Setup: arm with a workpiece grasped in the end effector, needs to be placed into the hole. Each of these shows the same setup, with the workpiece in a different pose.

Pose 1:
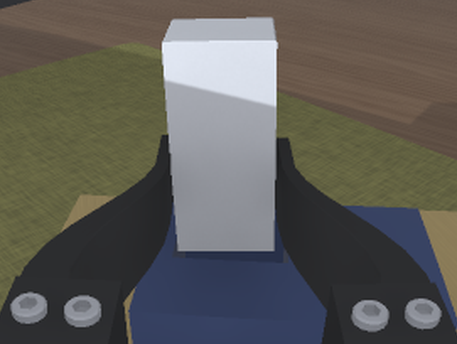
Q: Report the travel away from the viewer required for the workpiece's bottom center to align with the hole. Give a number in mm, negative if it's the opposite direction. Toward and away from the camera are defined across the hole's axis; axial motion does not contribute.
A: -0.2
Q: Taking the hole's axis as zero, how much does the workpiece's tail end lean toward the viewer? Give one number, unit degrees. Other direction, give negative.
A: 1.3
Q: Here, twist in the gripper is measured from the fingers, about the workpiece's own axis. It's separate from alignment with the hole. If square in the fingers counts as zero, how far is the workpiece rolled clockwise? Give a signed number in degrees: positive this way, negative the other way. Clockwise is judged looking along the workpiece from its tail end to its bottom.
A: 2.0
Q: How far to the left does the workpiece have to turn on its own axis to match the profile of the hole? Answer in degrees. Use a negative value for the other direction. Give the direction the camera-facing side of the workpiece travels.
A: 2.1
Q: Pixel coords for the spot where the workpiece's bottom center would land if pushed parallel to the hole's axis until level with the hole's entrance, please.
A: [226, 233]

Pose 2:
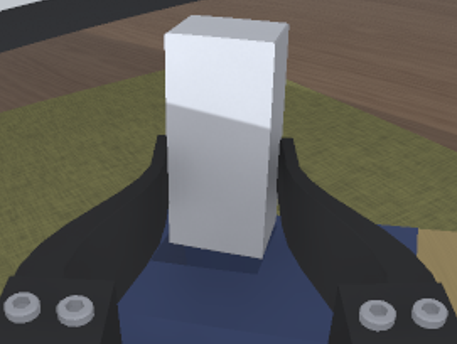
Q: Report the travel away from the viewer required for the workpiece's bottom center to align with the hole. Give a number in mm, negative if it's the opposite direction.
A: 2.4
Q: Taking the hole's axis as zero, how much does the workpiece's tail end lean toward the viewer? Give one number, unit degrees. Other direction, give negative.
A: 1.8
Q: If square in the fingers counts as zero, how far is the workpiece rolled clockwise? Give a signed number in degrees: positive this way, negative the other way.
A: 14.9
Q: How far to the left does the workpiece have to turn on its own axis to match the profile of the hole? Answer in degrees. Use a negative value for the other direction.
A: 2.1
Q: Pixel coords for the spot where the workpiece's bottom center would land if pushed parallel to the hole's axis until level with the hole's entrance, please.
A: [225, 246]

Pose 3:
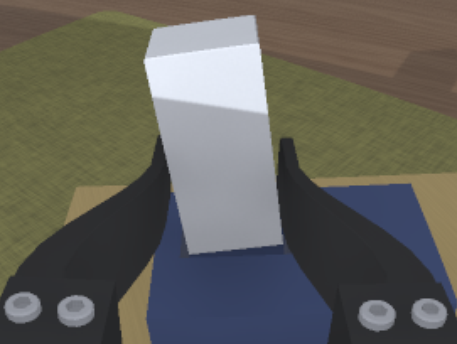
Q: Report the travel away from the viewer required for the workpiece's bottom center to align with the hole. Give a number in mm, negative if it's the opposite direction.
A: 3.4
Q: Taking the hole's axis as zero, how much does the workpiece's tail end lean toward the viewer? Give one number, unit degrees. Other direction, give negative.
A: -0.3
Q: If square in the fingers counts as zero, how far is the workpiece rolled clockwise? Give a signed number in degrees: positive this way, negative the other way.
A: -0.2
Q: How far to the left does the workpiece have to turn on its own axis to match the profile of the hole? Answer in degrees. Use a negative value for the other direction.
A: 0.0
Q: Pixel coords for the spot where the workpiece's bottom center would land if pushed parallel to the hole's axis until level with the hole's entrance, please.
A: [235, 234]
